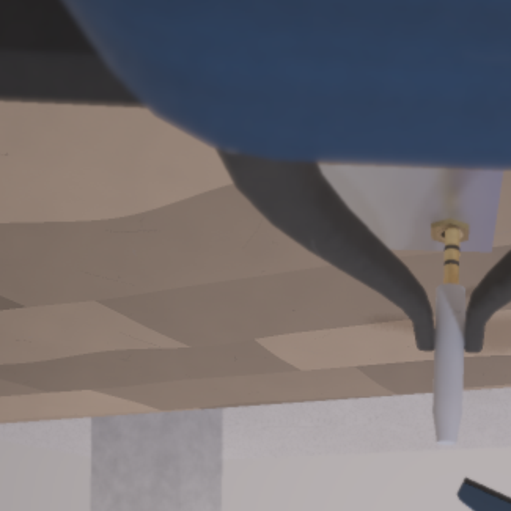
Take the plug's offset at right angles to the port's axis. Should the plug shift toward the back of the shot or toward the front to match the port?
Toward the back
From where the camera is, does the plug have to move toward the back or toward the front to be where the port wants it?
back
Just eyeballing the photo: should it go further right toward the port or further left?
It should go further left.
